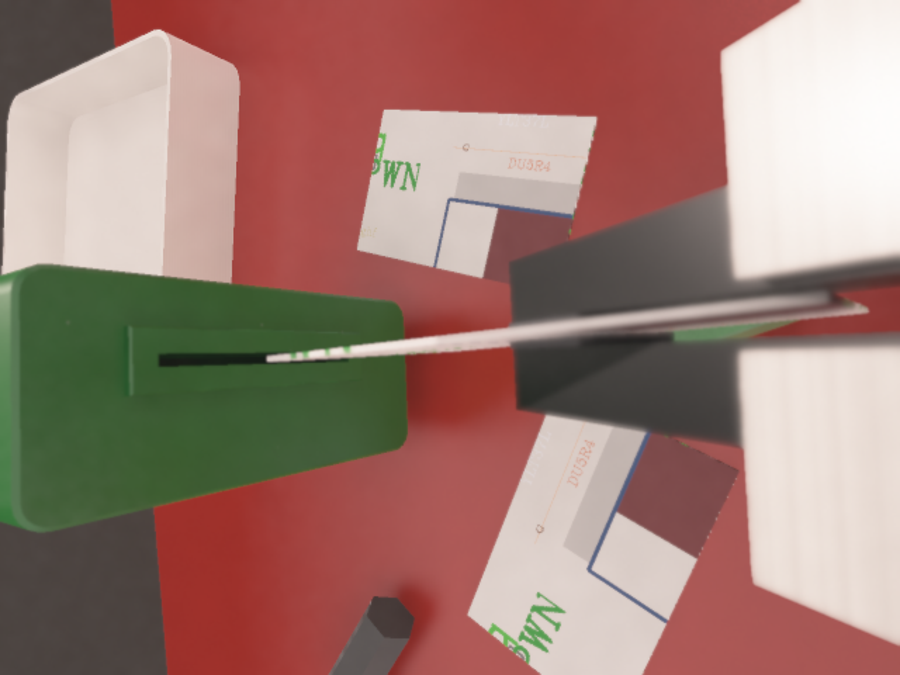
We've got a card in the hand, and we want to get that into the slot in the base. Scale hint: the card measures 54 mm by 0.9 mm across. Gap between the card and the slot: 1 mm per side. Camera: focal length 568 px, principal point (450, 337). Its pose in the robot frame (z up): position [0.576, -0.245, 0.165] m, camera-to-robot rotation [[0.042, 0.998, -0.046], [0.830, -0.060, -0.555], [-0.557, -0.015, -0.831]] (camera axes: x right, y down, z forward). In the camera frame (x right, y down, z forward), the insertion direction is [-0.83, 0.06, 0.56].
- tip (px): (375, 353)
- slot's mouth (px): (269, 358)
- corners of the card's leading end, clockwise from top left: (273, 356), (449, 347), (449, 351), (273, 361)
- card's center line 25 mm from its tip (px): (465, 344)
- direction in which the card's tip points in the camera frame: [-0.77, 0.09, 0.63]
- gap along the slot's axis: 32.9 mm
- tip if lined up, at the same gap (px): (368, 352)
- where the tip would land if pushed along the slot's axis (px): (276, 359)
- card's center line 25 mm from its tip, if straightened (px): (472, 347)
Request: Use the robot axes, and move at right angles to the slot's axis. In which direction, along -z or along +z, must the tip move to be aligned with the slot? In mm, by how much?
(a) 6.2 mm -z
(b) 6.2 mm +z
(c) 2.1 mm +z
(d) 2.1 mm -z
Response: c
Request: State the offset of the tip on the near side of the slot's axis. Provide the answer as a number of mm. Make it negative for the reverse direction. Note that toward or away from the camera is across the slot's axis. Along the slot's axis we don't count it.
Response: -2.1
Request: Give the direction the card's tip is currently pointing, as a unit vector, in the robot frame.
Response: [0.03, -1.00, -0.09]
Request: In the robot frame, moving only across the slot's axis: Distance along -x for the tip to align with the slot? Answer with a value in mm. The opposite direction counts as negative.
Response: 0.3
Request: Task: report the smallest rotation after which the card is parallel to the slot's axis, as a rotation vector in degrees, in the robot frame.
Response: [-5, 0, -1]
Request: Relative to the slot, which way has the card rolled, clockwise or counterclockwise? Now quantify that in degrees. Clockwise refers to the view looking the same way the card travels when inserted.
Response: counterclockwise, 1°
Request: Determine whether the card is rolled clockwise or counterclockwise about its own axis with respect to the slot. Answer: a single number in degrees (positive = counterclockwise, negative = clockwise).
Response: 1
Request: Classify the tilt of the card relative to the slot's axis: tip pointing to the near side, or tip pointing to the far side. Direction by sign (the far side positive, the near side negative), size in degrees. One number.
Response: 5
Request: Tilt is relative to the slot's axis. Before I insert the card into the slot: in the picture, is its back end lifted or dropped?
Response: Lifted
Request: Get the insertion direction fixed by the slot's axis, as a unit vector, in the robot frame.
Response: [0.00, -1.00, 0.00]
